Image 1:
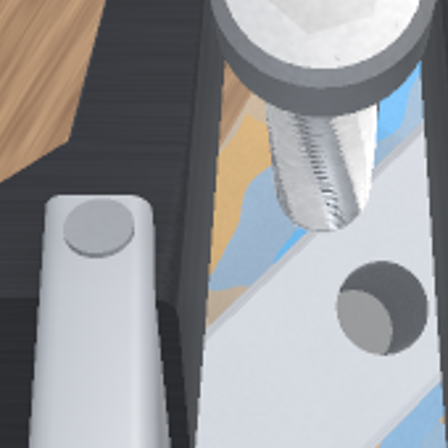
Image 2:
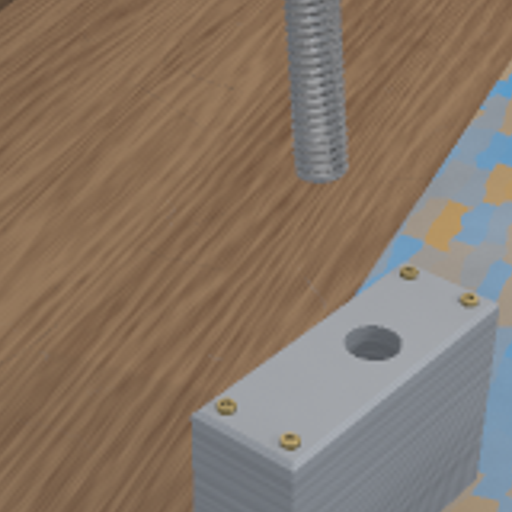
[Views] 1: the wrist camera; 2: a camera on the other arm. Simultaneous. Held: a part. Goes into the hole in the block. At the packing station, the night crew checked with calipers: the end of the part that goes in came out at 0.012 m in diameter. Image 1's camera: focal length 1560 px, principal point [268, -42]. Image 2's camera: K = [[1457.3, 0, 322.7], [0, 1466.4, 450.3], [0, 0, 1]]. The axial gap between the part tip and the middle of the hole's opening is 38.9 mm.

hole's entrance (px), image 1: [382, 307]
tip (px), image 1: [321, 187]
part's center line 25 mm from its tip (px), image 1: [322, 134]
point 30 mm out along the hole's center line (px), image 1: [408, 287]
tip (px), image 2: [321, 171]
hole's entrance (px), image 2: [373, 343]
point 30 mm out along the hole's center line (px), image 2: [380, 231]
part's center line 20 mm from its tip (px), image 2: [316, 84]
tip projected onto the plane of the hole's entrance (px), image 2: [316, 317]
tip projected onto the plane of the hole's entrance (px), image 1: [302, 228]
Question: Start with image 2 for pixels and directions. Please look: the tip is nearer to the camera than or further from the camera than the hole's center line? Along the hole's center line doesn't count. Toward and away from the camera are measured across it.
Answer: further
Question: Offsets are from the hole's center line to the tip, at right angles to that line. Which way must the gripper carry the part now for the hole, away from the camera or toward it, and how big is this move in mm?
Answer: Toward the camera, 9.1 mm.
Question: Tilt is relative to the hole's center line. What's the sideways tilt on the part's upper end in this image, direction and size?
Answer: Left, 5°
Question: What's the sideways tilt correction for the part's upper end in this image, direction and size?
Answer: Right, 5°
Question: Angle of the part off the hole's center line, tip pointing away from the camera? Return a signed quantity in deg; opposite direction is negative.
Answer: -3
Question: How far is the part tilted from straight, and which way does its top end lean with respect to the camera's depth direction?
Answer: 3 degrees, top end away from the camera
